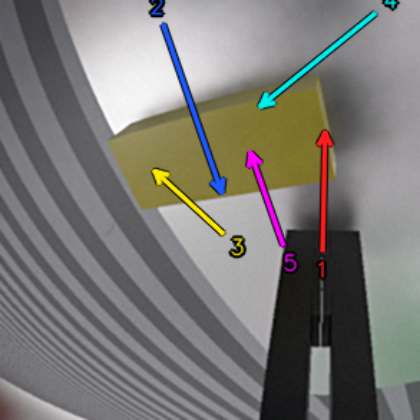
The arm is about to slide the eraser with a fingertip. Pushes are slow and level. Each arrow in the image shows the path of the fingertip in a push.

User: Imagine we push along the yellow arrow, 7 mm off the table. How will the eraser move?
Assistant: It slides, and turns clockwise by about 30° (seen from above).
